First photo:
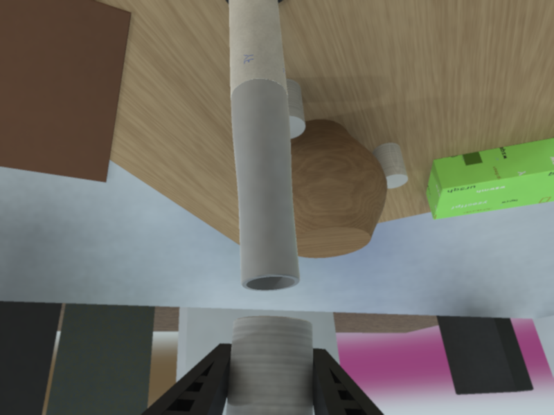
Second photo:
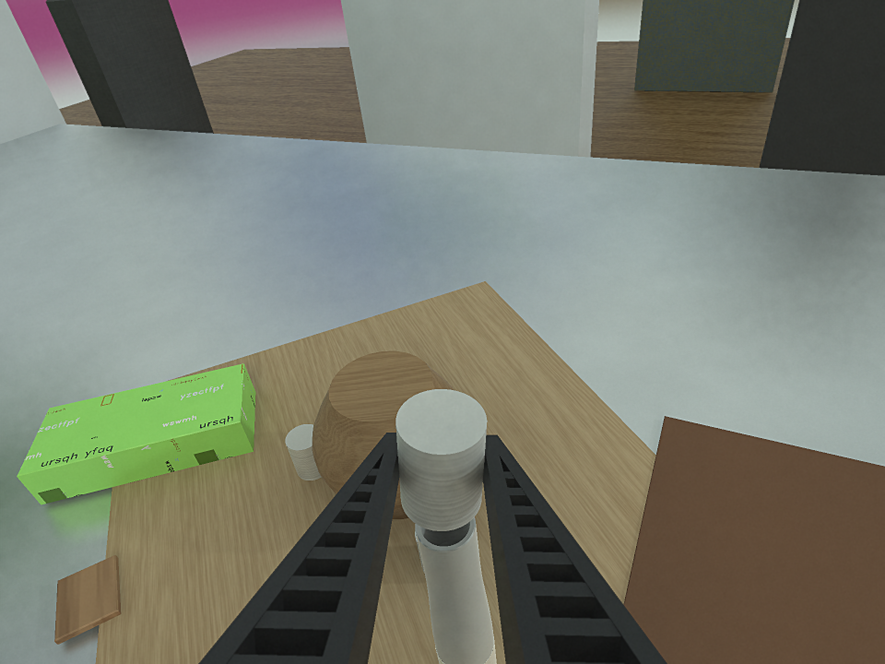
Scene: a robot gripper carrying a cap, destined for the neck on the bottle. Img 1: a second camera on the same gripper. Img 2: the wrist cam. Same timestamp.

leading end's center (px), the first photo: [273, 323]
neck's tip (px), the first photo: [270, 283]
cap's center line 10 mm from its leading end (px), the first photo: [271, 367]
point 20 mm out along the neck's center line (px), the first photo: [276, 369]
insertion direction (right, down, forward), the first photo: [-0.07, -0.89, 0.45]
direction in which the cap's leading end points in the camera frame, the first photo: [0.04, -0.90, 0.44]
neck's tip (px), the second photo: [445, 523]
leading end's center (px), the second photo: [441, 496]
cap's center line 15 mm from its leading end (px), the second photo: [441, 453]
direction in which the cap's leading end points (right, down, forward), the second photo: [0.00, 0.81, 0.59]
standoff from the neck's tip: 9 mm
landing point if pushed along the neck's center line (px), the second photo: [445, 520]
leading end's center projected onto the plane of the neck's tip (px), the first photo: [270, 284]

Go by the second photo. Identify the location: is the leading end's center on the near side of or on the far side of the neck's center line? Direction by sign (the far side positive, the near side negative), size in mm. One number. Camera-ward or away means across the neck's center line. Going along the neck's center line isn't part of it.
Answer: 1
